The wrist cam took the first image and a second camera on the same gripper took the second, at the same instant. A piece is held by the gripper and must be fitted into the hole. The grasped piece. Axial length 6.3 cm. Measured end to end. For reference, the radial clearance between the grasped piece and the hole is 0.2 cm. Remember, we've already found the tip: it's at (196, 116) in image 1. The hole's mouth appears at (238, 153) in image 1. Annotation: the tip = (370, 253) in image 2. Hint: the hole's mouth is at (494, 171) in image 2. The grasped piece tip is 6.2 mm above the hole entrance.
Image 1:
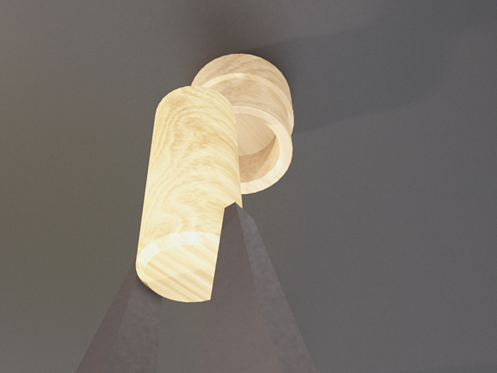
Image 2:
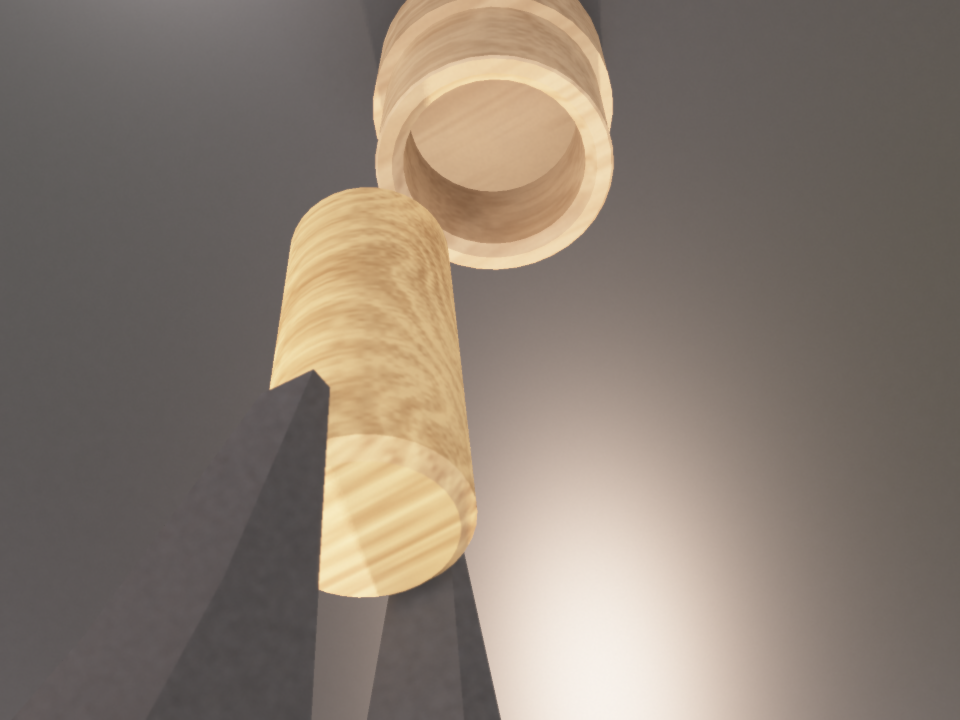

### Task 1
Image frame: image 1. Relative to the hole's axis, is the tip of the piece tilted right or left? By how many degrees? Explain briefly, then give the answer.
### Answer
Tip at (196, 116)
50 mm back along its center line: (192, 233)
If it were straight, that would be at (179, 223)
The difference has a component of 13.6 px right
At about 4.09 px/mm, that's 13.6 / 4.09 = 3.3 mm
Its rear end leans asin(3.3 / 50) = 4° that way, so its tip points left
Answer: Left, 4°
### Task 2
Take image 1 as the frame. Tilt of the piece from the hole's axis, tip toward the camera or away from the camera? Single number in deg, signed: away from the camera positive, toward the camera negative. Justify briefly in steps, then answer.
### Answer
If it were straight, the piece would be seen about 31° from end-on
It's seen about 35° from end-on
Its rear end leans 35 - 31 = 4° away from the camera, so its tip points toward the camera
Answer: -4
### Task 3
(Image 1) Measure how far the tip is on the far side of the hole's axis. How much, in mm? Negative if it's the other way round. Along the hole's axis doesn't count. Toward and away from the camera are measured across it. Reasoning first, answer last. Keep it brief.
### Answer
Image 1: tip at (196, 116), hole at (238, 153)
Image 2: tip at (370, 253), hole at (494, 171)
Let g be the gap along the axis, d the offset away from image 1's camera, and s the offset to the right in image 1
s ≈ -15.5 mm
In image 1 it looks -11.5 mm out along the axis: 0.58 g + 0.82 d + 0.06 s = -11.5
In image 2 it looks -20.6 mm across the axis (right is positive): 0.97 d + 0.25 s = -20.6
Solving: g = 6.2 mm, d = -17.2 mm
Answer: -17.2
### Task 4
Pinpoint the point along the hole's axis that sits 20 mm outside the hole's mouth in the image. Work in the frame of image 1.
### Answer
(238, 189)
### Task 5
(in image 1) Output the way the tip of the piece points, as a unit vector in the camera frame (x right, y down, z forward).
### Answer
[-0.06, -0.68, 0.73]
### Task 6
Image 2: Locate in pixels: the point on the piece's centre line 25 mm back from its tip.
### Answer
(368, 340)
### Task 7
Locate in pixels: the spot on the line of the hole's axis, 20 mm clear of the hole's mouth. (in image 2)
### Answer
(496, 237)
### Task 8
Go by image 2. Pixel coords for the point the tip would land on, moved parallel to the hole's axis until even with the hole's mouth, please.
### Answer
(373, 232)
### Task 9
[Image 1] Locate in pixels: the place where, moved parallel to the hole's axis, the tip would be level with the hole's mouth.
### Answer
(197, 107)
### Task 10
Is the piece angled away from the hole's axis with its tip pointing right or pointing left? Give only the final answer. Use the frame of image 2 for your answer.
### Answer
Left
